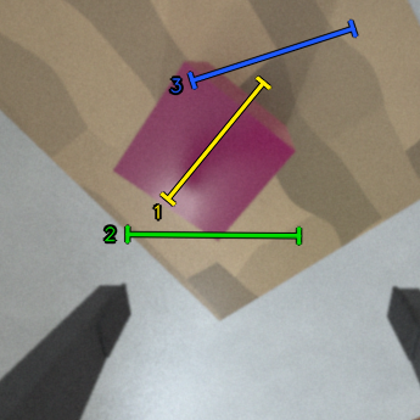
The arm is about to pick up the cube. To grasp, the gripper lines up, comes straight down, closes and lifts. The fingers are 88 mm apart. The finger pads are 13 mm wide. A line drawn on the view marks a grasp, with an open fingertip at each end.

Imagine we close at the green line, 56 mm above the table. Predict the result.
It slips out as the fingers close.
